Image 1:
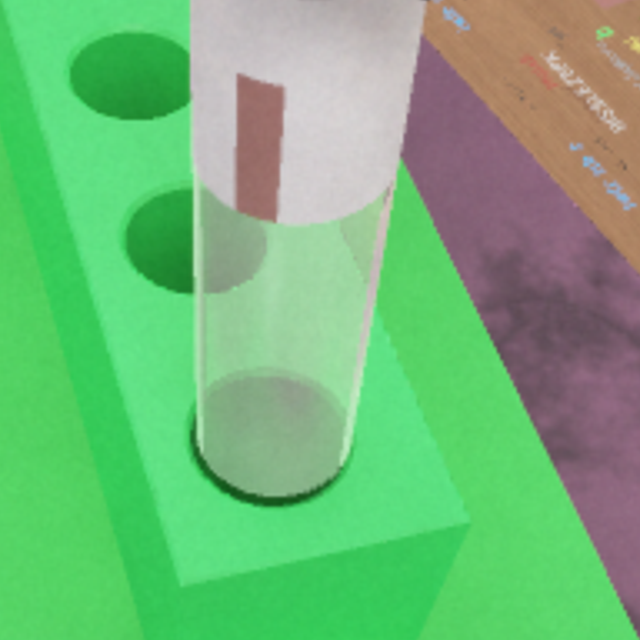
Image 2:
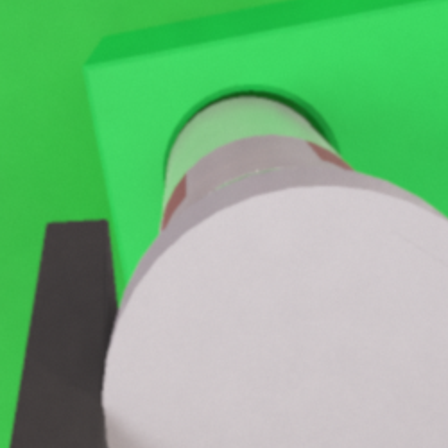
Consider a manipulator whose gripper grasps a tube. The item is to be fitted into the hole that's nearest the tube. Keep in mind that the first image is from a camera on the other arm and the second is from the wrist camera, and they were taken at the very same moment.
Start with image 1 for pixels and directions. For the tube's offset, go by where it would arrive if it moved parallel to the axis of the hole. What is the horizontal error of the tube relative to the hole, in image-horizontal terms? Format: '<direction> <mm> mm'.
right 1 mm

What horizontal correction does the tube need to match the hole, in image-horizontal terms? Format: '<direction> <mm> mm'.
left 1 mm

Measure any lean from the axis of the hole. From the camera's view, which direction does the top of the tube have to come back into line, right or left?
Right

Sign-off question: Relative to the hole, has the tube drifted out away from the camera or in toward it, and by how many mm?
In toward the camera, 1 mm
